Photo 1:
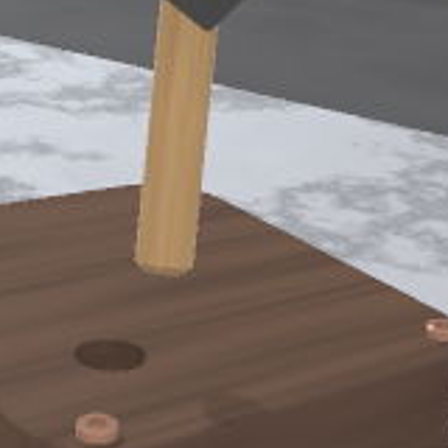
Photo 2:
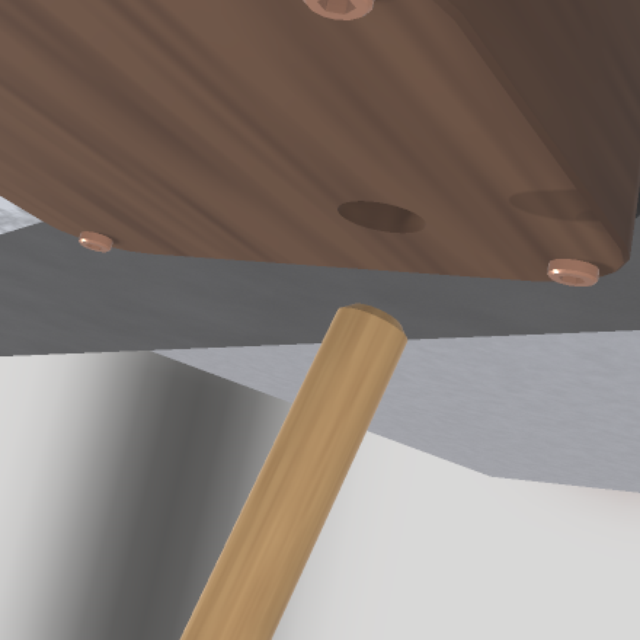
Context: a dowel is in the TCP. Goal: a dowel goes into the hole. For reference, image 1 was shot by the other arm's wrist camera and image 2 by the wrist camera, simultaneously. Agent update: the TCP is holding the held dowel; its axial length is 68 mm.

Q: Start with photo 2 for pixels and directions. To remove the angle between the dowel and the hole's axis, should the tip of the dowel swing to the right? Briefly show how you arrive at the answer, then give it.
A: Tip at x=376, y=316
20 mm back along its center line: x=276, y=529
If it were straight, that would be at x=329, y=551
The difference has a component of 55.9 px to the left
At about 12.91 px/mm, that's 55.9 / 12.91 = 4.3 mm
Its back end leans asin(4.3 / 20) = 12° that way, so its tip points to the right
=> no
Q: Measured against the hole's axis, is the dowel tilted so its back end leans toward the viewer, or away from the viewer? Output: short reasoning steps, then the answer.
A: If it were straight, the dowel would be seen about 76° from end-on
It's seen about 73° from end-on
Its back end leans 76 - 73 = 3° toward the viewer, so its tip points away from the viewer
=> toward
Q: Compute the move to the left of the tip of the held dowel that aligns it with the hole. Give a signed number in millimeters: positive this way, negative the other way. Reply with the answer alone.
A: 1.3
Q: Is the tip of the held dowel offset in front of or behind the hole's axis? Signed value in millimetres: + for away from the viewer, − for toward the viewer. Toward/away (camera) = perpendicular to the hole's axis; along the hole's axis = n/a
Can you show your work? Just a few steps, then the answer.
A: Photo 2: tip at x=376, y=316, hole at x=381, y=217
Photo 1: tip at x=163, y=271, hole at x=110, y=355
Let g be the gap along the axis, d the offset away from photo 2's camera, and s the offset to the right in photo 2
s ≈ 1.3 mm
In photo 2 it looks 8.4 mm out along the axis: 0.95 g + 0.32 d = 8.4
In photo 1 it looks 4.9 mm across the axis (right is positive): -0.99 d + 0.16 s = 4.9
Solving: g = 10.4 mm, d = -4.7 mm
=> -4.7
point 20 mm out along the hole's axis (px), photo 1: x=123, y=183
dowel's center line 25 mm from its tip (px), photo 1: x=186, y=38
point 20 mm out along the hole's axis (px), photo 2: x=338, y=428
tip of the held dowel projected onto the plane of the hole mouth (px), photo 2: x=399, y=203
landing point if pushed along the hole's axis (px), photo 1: x=155, y=359
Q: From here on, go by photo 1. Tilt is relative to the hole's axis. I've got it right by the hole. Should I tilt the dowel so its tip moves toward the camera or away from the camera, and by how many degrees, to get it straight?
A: Tip away from the camera, 13°
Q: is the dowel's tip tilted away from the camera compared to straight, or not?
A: no
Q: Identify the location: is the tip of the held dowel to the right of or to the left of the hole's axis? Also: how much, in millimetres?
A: right, 4.9 mm
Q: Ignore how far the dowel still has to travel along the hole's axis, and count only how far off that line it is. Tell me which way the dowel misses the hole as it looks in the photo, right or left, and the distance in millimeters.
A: Right, 4.9 millimeters
